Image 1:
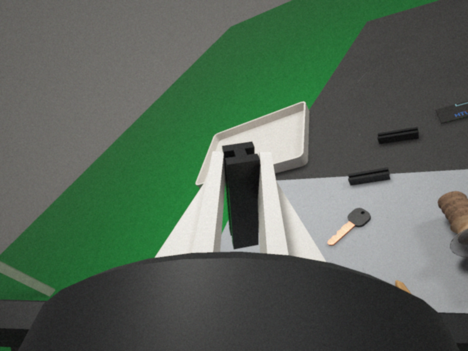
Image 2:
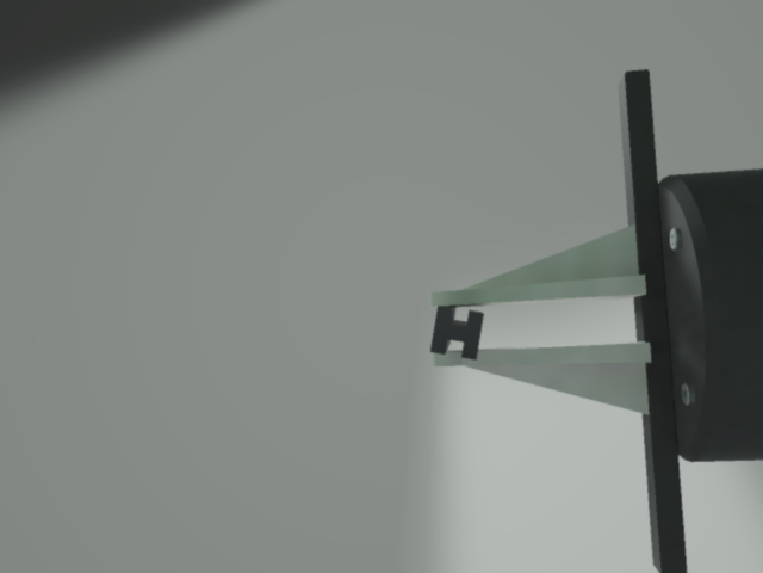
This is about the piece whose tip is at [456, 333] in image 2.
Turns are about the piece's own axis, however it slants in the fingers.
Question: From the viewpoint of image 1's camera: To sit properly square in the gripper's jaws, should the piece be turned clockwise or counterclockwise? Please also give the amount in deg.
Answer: Clockwise, 12.5°
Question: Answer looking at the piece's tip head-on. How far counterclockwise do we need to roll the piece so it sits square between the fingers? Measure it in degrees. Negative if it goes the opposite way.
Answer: 12.5
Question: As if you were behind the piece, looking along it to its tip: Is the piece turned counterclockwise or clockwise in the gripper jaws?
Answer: Counterclockwise
